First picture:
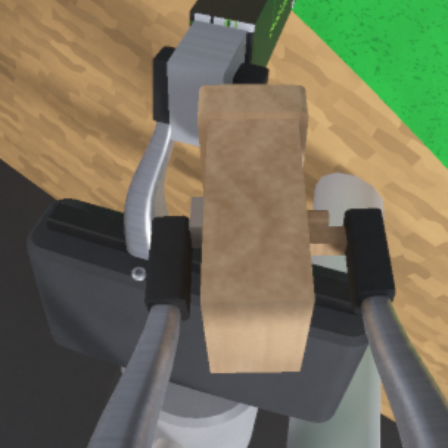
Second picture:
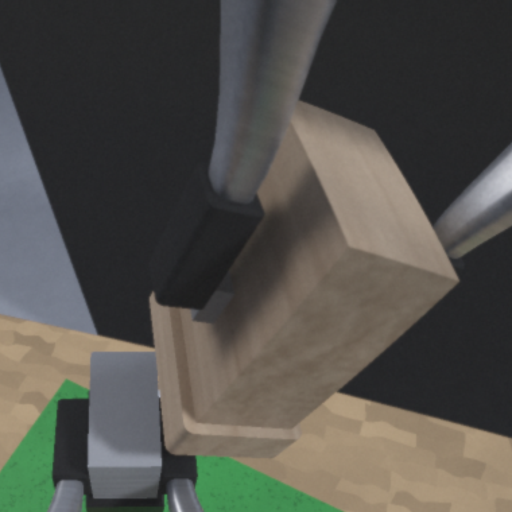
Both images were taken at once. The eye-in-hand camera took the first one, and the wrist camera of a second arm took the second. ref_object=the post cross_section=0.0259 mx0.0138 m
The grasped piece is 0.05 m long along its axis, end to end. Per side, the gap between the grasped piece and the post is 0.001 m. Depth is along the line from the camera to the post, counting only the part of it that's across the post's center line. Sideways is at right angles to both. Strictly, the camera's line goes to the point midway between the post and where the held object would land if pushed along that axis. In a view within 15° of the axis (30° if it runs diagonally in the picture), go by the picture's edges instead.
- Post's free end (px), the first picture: (195, 109)
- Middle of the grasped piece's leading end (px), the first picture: (251, 140)
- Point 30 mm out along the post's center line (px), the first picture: (148, 200)
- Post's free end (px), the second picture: (124, 405)
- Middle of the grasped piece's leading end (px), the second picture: (211, 373)
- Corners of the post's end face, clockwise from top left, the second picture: (90, 352), (156, 351), (161, 466), (87, 467)
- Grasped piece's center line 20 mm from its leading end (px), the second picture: (261, 310)
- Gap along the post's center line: 8 mm
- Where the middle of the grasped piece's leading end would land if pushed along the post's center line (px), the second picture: (206, 394)
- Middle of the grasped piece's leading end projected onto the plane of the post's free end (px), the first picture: (261, 117)
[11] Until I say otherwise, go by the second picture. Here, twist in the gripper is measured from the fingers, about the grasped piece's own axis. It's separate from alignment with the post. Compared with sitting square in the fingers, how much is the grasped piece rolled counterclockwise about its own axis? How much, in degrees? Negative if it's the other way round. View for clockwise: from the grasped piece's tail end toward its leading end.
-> -3
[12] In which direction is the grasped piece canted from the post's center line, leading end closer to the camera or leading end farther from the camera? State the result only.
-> Closer
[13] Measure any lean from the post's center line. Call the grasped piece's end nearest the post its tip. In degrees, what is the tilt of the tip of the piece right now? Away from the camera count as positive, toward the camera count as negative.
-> -3°
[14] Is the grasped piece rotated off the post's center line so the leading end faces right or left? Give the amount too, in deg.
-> 16° left
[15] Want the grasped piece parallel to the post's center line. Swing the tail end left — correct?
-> Yes
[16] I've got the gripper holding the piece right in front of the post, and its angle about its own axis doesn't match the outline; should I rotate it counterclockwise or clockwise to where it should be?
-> Rotate it 3° clockwise.
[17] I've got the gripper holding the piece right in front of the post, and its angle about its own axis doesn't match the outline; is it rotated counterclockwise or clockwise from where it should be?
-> It's rotated 3° counterclockwise from where it should be.
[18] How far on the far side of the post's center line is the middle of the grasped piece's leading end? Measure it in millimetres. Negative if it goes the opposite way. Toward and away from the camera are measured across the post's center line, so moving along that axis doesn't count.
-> 5
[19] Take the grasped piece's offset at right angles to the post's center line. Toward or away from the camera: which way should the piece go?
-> Toward the camera
